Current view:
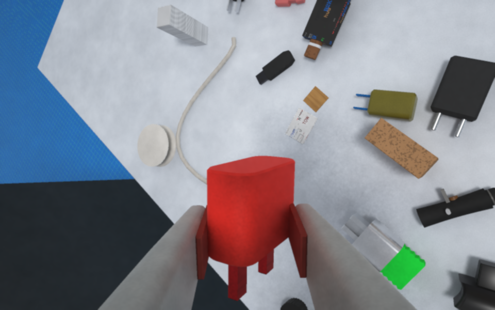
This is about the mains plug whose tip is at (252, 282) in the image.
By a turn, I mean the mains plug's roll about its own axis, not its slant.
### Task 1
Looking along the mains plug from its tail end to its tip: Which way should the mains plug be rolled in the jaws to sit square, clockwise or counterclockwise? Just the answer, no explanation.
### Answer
counterclockwise
